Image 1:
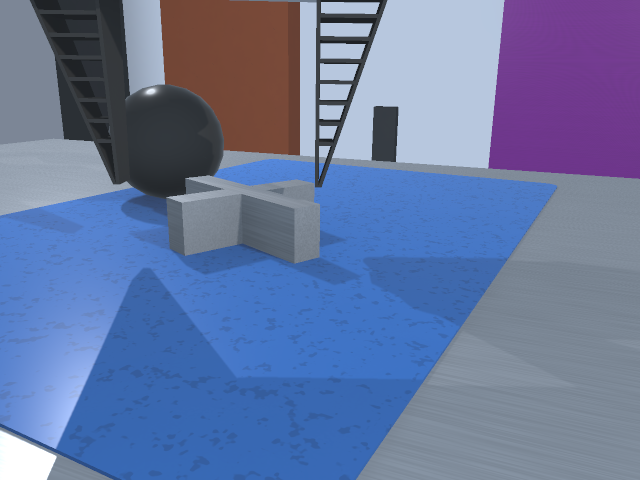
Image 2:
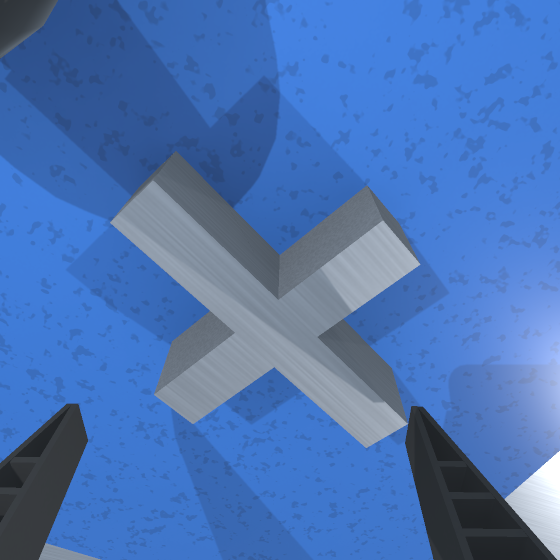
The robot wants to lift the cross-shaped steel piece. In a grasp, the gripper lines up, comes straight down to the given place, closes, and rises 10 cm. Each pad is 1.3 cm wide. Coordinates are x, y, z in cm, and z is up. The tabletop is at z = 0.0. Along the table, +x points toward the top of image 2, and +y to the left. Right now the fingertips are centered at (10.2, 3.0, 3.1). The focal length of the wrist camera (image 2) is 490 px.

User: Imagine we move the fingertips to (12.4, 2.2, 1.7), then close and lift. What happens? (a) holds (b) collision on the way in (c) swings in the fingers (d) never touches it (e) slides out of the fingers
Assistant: a

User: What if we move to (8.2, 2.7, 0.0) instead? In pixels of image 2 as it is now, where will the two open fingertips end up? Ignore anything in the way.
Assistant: (138, 398) and (389, 400)

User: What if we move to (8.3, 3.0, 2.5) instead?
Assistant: (104, 456) and (394, 459)

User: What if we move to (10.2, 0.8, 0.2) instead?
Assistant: (186, 353) and (458, 355)

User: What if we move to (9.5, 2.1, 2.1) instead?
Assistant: (132, 417) and (428, 420)
